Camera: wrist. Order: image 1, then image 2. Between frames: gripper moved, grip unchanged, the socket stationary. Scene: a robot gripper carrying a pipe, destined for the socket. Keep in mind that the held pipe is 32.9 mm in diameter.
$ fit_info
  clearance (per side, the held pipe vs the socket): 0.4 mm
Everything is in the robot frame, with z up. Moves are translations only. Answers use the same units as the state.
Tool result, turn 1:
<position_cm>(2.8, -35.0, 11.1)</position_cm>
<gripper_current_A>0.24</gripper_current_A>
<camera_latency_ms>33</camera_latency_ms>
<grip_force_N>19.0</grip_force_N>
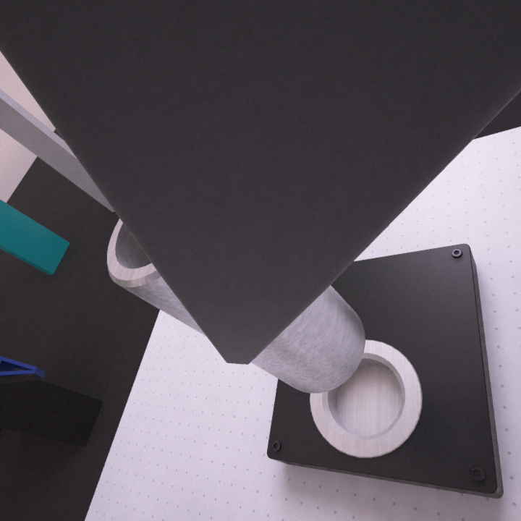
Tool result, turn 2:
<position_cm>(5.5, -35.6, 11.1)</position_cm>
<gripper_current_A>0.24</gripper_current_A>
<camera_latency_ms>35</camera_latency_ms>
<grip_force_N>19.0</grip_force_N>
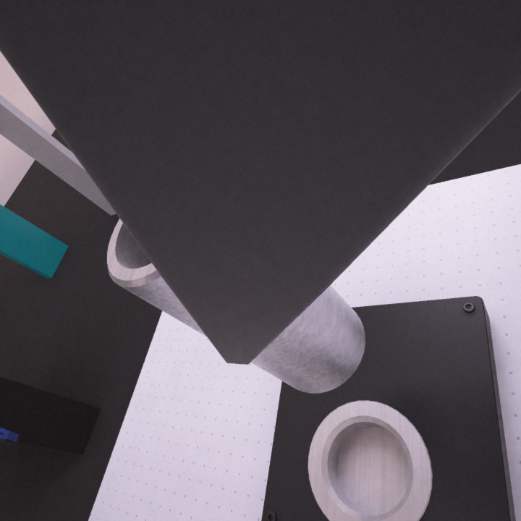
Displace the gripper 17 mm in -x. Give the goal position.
(3.8, -35.6, 11.1)

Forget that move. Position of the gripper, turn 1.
(2.8, -35.0, 11.1)

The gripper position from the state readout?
(5.5, -35.6, 11.1)
